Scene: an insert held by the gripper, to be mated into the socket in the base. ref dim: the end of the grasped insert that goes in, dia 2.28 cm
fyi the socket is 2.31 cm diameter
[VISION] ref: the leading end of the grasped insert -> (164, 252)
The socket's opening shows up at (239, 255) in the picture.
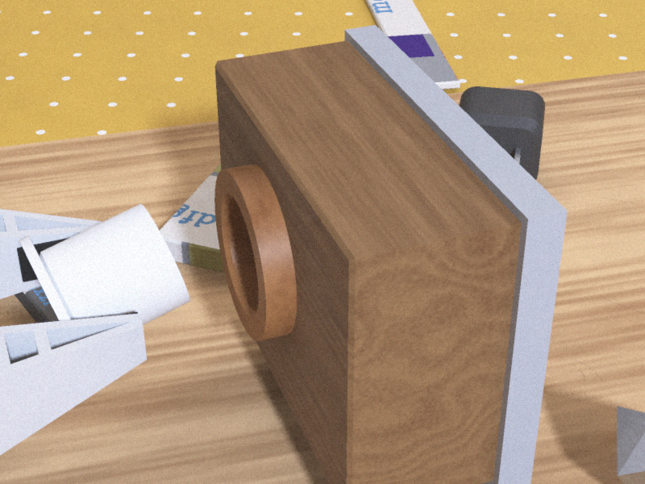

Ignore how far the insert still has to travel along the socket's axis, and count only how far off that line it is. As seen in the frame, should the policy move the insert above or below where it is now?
Below

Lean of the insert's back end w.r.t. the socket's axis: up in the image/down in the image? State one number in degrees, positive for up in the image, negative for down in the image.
-15

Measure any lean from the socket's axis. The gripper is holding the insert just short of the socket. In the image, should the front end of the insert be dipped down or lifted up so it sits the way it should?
down

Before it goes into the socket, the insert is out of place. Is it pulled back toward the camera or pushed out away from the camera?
Pushed out

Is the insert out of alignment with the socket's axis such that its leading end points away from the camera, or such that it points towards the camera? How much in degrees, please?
towards, 4°
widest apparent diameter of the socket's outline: 116 px
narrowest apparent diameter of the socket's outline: 25 px
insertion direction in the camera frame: [0.94, -0.20, 0.29]
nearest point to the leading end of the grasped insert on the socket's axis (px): (180, 267)
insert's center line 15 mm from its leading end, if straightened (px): (93, 267)
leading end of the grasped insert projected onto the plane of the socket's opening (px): (219, 241)
